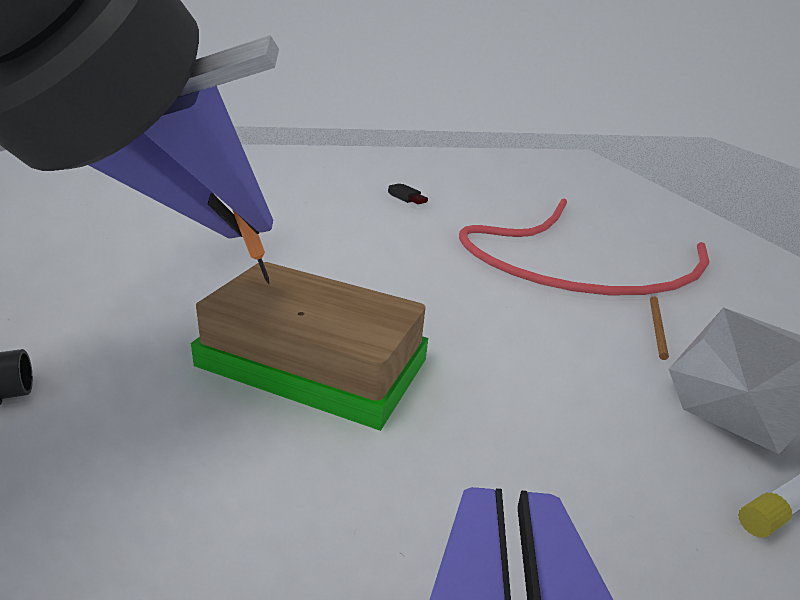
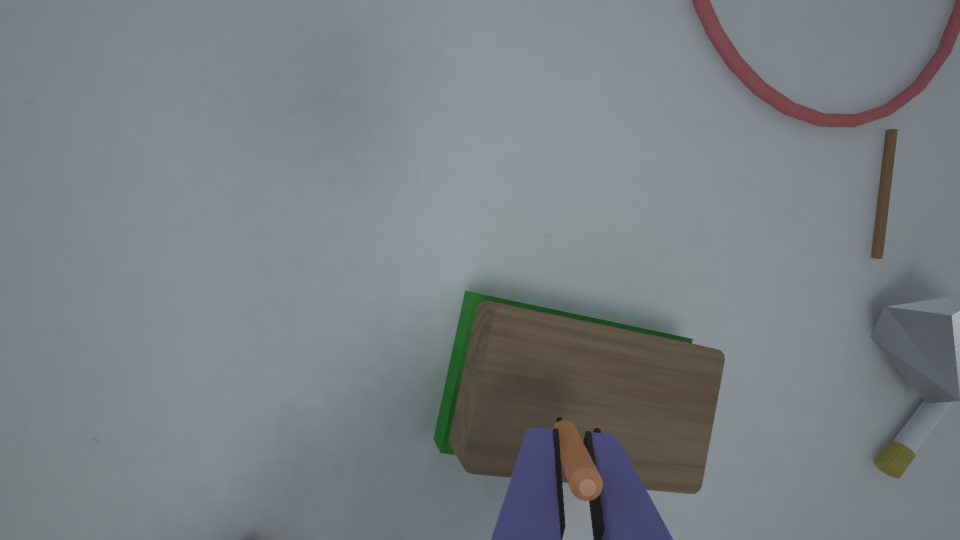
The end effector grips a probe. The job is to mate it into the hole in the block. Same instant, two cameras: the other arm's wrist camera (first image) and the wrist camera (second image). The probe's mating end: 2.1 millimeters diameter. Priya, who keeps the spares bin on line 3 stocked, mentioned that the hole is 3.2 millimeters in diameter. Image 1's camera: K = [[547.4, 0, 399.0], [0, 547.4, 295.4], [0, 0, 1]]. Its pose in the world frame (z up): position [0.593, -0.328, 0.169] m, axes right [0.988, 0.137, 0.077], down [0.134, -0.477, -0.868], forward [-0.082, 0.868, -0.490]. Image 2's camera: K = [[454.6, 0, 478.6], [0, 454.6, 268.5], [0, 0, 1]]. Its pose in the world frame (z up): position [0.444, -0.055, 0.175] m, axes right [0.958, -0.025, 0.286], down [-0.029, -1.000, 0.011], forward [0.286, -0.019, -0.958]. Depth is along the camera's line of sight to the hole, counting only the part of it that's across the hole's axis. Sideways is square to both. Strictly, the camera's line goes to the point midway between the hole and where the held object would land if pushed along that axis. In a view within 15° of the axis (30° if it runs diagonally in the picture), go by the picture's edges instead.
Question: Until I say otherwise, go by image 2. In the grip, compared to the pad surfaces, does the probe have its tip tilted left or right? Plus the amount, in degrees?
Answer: 0°
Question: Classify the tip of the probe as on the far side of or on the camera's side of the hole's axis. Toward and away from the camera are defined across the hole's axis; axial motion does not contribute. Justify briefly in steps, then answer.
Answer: Image 2: tip at (558, 417), hole at (597, 432)
Image 1: tip at (269, 284), hole at (300, 313)
Let g be the gap along the axis, d the offset away from image 2's camera, and s the offset downward in image 2
s ≈ 3.2 mm
In image 2 it looks -12.3 mm out along the axis: 0.59 g + 0.8 d - 0.01 s = -12.3
In image 1 it looks 14.2 mm out along the axis: 0.85 g - 0.43 d - 0.3 s = 14.2
Solving: g = 7.3 mm, d = -20.7 mm
Answer: camera's side
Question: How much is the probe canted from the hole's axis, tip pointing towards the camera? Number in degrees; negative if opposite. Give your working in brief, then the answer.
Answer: Tip at (558, 417)
50 mm back along its center line: (585, 482)
If it were straight, that would be at (661, 491)
The difference has a component of 60.2 px towards the camera
At about 3.89 px/mm, that's 60.2 / 3.89 = 15.5 mm
Its tail end leans asin(15.5 / 50) = 18° that way, so its tip points away from the camera
Answer: -18
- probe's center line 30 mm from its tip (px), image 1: (246, 225)
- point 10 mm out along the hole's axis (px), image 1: (300, 294)
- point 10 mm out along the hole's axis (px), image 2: (613, 443)
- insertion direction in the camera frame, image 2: [-0.29, -0.01, 0.96]
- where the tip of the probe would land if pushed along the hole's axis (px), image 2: (548, 410)
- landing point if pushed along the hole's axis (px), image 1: (269, 297)
